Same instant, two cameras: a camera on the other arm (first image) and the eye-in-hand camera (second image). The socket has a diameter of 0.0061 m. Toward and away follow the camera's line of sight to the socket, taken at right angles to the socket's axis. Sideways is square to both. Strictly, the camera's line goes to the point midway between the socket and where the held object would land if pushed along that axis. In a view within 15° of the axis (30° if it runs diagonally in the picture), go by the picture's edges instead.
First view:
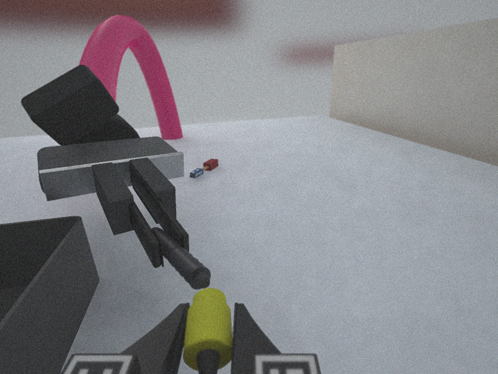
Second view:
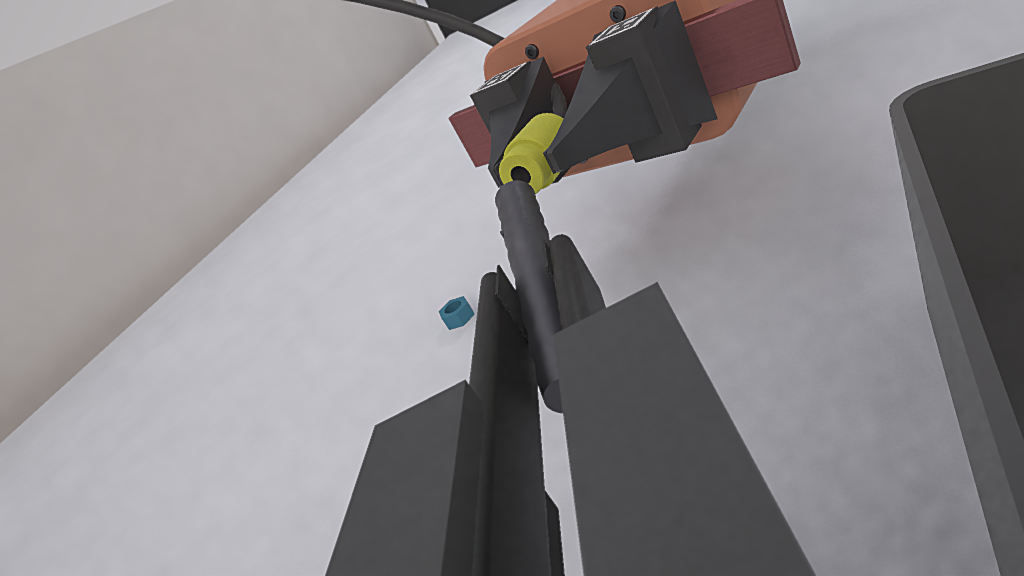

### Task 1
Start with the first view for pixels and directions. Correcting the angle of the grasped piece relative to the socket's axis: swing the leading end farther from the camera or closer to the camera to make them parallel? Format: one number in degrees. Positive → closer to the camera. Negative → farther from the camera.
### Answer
-16

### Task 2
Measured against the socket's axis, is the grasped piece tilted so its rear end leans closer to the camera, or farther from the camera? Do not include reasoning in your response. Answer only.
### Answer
Farther

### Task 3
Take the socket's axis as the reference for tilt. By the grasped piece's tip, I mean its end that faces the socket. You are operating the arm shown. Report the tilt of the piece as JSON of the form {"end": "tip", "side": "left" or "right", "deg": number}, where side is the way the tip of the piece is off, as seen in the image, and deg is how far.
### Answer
{"end": "tip", "side": "right", "deg": 27}

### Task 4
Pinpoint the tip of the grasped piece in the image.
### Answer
(205, 283)

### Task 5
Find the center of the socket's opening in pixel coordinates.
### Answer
(209, 299)

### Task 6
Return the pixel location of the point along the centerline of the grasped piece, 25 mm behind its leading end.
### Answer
(183, 262)

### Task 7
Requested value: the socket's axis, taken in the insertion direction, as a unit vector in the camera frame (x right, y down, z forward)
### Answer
[0.11, 0.42, -0.90]

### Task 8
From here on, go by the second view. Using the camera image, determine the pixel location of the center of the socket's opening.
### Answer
(520, 175)

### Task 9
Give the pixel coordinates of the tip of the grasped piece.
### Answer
(512, 189)

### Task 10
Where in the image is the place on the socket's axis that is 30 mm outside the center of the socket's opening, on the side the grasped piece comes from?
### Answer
(472, 234)

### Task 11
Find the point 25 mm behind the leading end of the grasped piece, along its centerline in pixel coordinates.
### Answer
(527, 240)

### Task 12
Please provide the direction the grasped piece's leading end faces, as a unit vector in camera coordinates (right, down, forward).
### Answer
[-0.13, -0.60, 0.79]

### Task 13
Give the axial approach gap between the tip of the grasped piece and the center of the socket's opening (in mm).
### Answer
9.0

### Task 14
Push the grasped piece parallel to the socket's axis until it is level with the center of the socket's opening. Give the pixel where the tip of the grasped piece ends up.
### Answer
(525, 173)

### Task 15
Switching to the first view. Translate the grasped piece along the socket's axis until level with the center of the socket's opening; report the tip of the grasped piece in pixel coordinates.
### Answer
(204, 299)

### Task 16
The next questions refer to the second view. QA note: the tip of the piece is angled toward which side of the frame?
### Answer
Left

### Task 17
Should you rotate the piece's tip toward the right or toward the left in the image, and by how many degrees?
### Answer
Toward the right, 24°

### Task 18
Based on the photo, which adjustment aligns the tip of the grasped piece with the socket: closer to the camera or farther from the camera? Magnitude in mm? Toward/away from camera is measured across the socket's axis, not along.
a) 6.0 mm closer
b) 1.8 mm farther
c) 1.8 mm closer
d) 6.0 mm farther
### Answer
b

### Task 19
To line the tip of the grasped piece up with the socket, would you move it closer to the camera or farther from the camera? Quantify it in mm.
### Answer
1.8 mm farther
